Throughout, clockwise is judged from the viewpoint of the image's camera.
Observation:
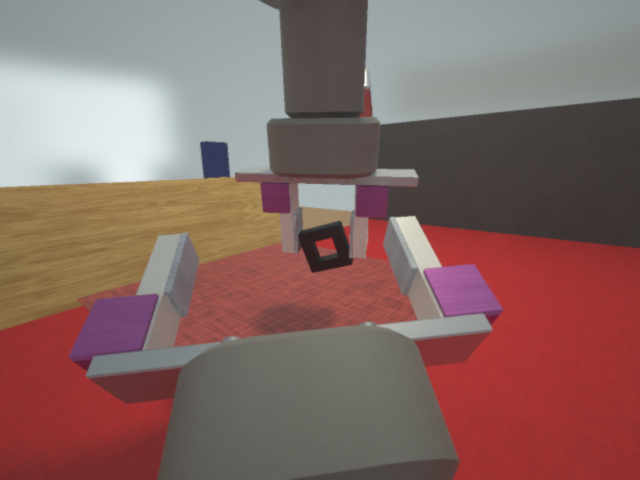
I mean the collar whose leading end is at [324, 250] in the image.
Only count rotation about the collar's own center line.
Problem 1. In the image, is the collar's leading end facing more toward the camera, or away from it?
Toward

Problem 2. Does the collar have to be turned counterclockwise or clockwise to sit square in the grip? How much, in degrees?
Clockwise, 18°
